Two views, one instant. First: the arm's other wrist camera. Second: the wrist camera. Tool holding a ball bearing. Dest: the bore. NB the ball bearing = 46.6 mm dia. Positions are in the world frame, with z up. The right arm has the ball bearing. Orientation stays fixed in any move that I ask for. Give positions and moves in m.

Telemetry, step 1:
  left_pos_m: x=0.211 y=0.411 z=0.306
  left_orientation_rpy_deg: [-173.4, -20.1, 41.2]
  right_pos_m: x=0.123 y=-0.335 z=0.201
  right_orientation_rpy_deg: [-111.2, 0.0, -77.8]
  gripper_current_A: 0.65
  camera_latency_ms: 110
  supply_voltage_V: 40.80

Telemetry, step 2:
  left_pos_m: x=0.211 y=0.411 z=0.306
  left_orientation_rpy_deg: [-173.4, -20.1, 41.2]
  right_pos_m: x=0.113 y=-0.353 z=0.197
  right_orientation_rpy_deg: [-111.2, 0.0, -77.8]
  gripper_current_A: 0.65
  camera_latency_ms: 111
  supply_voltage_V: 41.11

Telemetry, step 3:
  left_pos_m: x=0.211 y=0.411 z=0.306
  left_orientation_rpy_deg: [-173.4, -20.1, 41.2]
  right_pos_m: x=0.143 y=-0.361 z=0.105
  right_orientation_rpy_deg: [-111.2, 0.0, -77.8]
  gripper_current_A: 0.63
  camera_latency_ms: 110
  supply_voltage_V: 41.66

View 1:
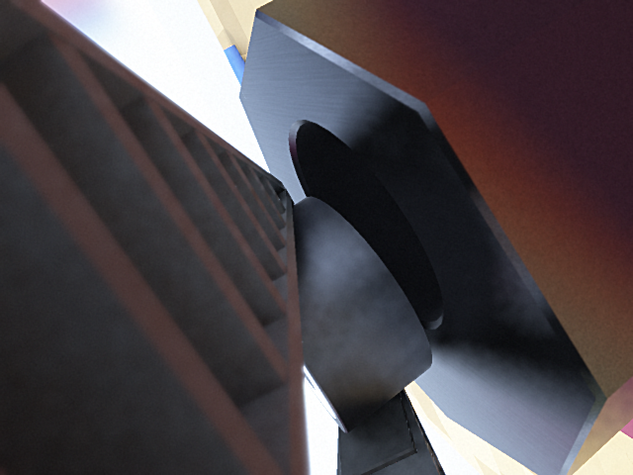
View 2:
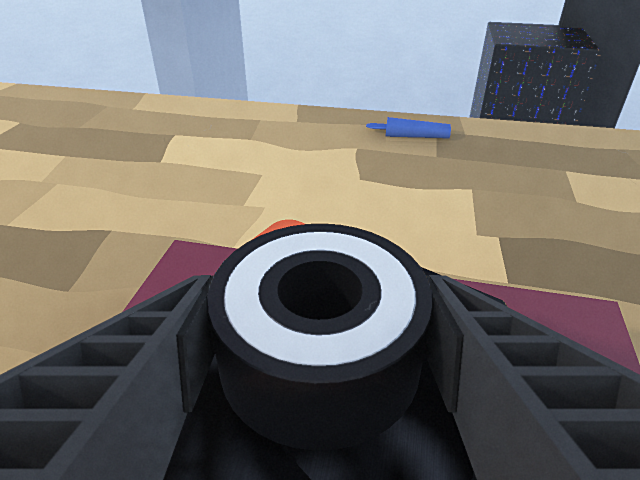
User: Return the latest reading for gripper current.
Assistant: 0.63 A

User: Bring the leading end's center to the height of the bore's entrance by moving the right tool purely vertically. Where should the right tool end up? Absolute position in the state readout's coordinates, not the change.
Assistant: x=0.143 y=-0.361 z=0.102
